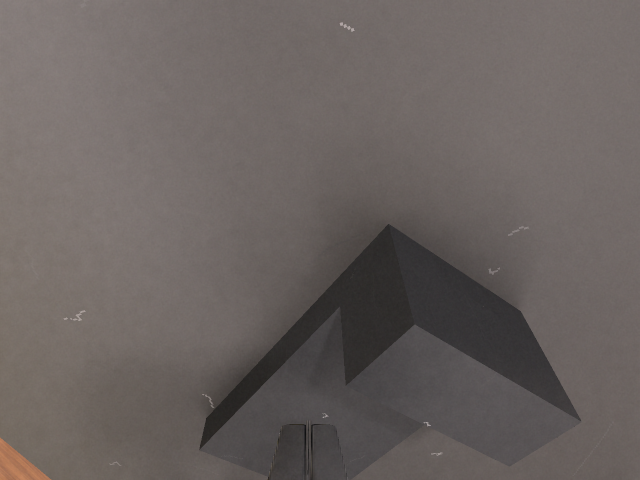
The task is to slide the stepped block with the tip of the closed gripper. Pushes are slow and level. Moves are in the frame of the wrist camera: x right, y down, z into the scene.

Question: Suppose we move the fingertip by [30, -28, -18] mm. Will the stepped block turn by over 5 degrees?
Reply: Yes.

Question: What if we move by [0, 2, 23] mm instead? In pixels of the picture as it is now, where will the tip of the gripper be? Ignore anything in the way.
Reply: [310, 415]
